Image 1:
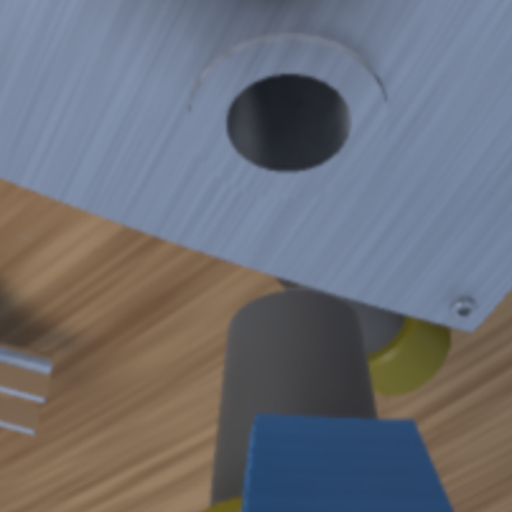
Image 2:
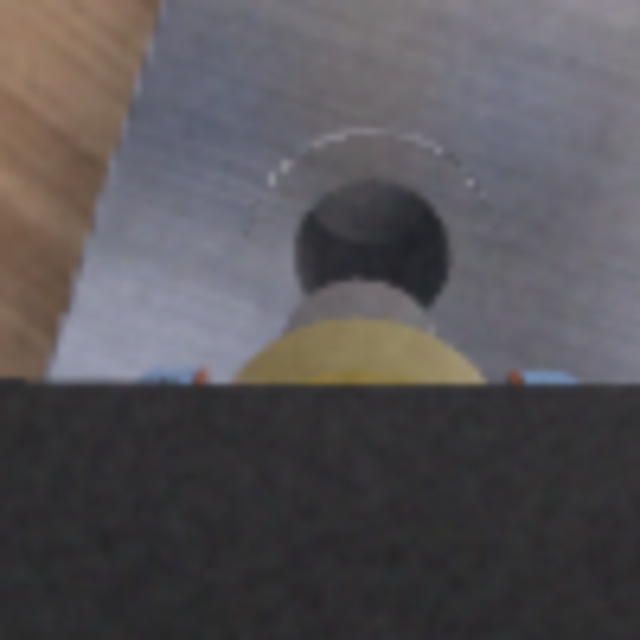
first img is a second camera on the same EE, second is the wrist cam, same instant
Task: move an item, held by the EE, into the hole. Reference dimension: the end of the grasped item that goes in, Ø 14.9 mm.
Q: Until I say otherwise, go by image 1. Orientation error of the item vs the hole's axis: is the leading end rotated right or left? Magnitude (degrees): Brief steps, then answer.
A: Leading end at (295, 334)
10 mm back along its center line: (297, 415)
If it were straight, that would be at (297, 415)
The difference has a component of 0.0 px right
At about 11.24 px/mm, that's 0.0 / 11.24 = 0.0 mm
Its rear end leans asin(0.0 / 10) = 0° that way
Answer: 0 degrees
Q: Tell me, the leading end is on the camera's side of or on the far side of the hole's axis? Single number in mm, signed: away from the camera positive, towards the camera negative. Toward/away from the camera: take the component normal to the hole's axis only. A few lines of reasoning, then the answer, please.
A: Image 1: leading end at (295, 334), hole at (288, 124)
Image 2: leading end at (358, 358), hole at (371, 257)
Let g be the gap along the axis, d the offset away from image 1's camera, and s the offset to the right in image 1
s ≈ -0.1 mm
In image 1 it looks 20.8 mm out along the axis: 0.61 g + 0.79 d = 20.8
In image 2 it looks -1.2 mm across the axis (right is positive): -0.99 d + 0.14 s = -1.2
Solving: g = 32.5 mm, d = 1.2 mm
Answer: 1.2
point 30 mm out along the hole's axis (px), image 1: (295, 307)
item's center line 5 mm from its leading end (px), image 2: (358, 377)
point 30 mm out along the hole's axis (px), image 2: (373, 347)
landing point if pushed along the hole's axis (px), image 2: (359, 258)
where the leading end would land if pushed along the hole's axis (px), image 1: (288, 132)
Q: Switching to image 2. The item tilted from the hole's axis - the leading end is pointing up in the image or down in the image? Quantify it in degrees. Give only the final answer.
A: 0 degrees
